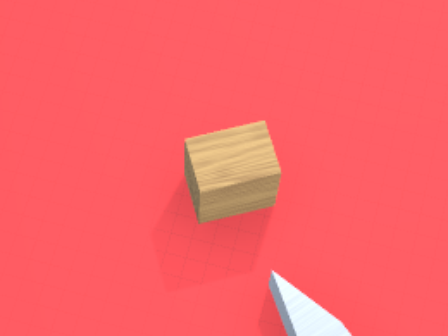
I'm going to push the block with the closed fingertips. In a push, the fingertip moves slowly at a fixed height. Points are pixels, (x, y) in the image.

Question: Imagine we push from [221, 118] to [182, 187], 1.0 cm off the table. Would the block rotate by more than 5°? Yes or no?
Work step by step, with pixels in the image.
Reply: In the image, it goes mostly down.
The center of mass is at [230, 173]. Projected to the push's height, it's at [229, 183].
The push's line passes left of the center of mass.
Pushing down, left of the center of mass, turns it counterclockwise.
Answer: Yes
